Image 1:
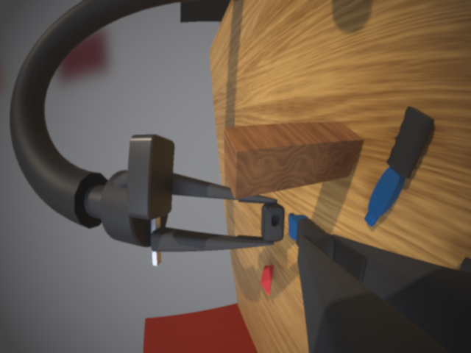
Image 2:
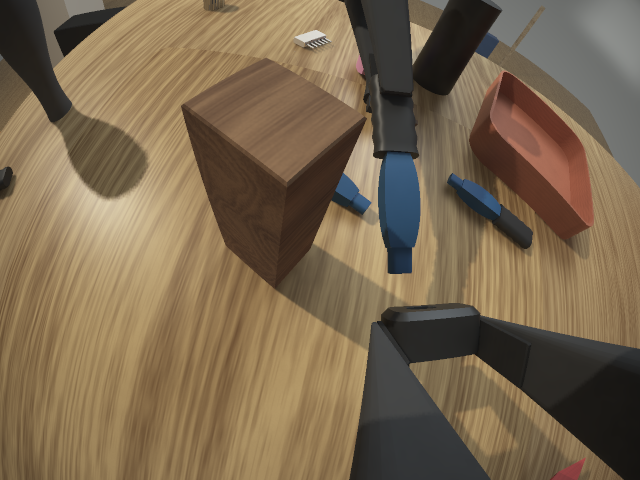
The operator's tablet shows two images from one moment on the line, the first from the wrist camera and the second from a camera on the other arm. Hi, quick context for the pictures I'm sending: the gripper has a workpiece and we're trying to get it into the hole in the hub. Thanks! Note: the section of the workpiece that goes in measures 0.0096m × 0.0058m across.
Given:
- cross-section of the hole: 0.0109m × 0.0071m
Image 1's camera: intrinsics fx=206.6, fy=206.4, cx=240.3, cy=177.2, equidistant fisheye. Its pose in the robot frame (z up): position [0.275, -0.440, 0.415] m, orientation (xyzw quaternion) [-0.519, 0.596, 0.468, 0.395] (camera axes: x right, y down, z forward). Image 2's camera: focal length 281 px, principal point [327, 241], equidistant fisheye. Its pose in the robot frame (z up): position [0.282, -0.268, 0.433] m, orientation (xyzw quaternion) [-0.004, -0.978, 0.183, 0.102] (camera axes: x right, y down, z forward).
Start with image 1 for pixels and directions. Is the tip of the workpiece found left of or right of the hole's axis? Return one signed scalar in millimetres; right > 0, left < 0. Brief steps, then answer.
Tip at [291, 218], hole at [275, 220]
Gap along the axis ≈ 12.0 mm
Pushed straight in, it lands at [288, 215]
Its miss has a component of 12.8 px right
Scale that way ≈ 1.12 px/mm
Offset = 12.8 / 1.12 = 11.4 mm
=> 11.4

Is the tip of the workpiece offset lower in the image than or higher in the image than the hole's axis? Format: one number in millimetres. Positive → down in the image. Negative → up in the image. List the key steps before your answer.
Tip at [291, 218], hole at [275, 220]
Gap along the axis ≈ 12.0 mm
Pushed straight in, it lands at [288, 215]
Its miss has a component of 4.7 px up in the image
Scale that way ≈ 1.12 px/mm
Offset = 4.7 / 1.12 = 4.2 mm
=> -4.2

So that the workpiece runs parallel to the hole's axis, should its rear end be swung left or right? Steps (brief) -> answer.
Tip at [291, 218]
30 mm back along its center line: [299, 227]
If it were straight, that would be at [301, 227]
The difference has a component of 2.5 px left
At about 1.41 px/mm, that's 2.5 / 1.41 = 1.8 mm
Its rear end leans asin(1.8 / 30) = 3° that way, so its tip points right
=> Right

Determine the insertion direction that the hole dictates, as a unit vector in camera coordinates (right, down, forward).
[0.01, 0.00, 1.00]

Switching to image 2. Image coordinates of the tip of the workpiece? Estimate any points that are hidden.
[399, 273]

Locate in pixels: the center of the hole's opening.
[421, 307]

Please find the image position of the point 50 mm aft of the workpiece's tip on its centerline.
[395, 147]

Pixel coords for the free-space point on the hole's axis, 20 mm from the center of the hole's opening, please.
[420, 249]

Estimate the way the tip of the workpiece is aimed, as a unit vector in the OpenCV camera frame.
[0.00, 1.00, -0.05]

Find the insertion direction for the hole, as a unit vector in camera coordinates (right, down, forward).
[0.00, 0.99, -0.11]

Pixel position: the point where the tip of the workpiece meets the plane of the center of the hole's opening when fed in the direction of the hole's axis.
[399, 304]
